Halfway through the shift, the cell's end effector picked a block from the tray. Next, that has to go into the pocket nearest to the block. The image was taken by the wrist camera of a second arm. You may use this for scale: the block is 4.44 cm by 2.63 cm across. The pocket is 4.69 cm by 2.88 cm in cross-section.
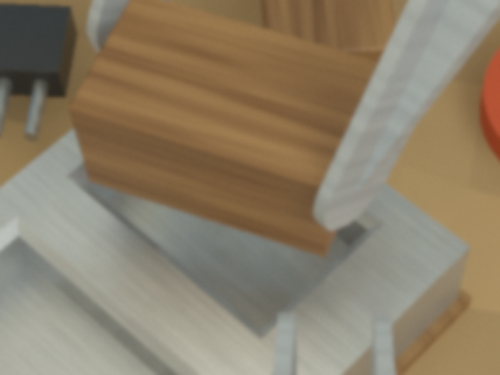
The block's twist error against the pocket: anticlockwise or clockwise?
The twist error is anticlockwise.
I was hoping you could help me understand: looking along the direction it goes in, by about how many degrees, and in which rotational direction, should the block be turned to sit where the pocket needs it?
22° clockwise
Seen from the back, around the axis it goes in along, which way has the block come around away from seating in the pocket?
Counterclockwise
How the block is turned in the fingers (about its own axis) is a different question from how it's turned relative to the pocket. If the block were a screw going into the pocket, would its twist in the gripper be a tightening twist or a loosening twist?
It would be a loosening twist of 22 degrees.
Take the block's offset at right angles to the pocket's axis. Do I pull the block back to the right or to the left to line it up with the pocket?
left
